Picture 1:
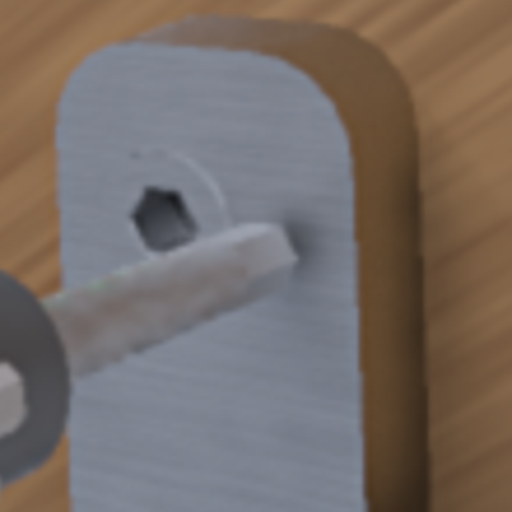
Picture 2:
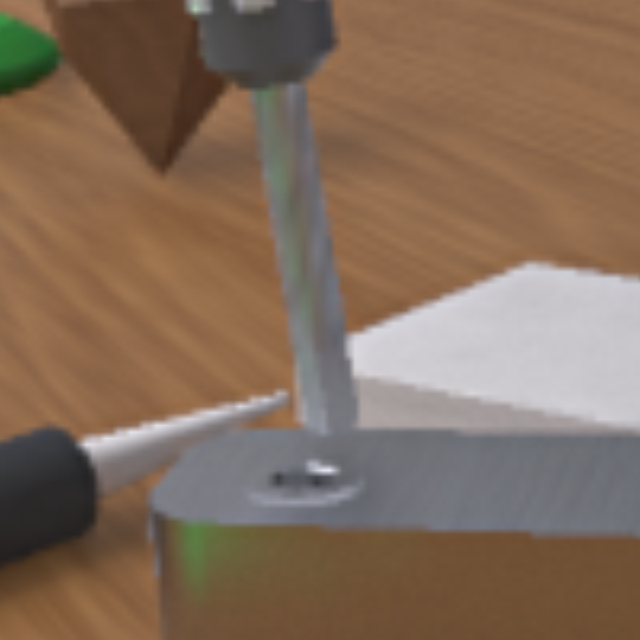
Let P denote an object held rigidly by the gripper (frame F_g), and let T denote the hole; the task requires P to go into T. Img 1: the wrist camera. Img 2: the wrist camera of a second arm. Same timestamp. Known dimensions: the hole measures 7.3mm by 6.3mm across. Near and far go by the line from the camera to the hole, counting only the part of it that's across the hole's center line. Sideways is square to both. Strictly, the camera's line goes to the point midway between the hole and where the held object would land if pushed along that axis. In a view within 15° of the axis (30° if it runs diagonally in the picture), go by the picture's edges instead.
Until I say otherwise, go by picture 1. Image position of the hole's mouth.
[161, 223]
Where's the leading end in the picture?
[267, 254]
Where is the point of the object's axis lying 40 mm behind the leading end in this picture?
[21, 355]
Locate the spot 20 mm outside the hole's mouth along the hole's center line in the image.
[52, 282]
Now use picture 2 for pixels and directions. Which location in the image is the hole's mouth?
[302, 476]
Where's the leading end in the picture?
[334, 426]
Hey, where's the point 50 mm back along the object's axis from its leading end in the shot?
[264, 13]
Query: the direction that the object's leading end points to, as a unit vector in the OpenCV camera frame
[0.17, 0.98, 0.06]
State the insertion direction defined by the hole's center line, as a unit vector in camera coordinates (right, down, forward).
[0.09, 0.99, 0.06]
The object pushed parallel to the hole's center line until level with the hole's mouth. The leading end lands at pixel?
[335, 441]
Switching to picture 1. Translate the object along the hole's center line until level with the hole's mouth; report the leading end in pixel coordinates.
[275, 249]
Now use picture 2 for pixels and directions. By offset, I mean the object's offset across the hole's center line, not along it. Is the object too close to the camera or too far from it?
Too far
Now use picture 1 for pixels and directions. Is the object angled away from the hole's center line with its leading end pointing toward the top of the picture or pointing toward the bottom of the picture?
down
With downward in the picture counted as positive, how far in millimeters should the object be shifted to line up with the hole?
-7 mm
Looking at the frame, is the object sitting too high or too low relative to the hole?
Too low
